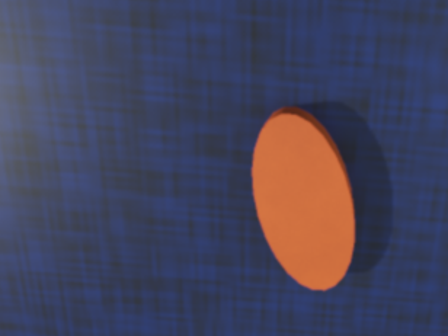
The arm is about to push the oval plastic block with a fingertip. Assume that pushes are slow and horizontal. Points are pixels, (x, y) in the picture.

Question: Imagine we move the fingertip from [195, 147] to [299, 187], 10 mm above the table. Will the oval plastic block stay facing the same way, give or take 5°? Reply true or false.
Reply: false
